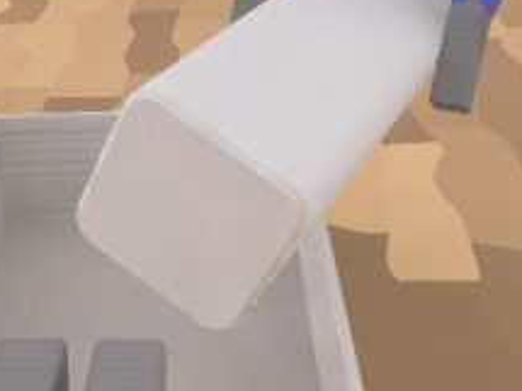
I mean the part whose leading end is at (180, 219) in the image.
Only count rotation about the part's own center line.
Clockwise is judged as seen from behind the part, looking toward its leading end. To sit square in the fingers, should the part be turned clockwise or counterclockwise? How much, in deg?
Clockwise, 28 degrees

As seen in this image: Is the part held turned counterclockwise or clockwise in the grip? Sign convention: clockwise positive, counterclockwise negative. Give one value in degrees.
28
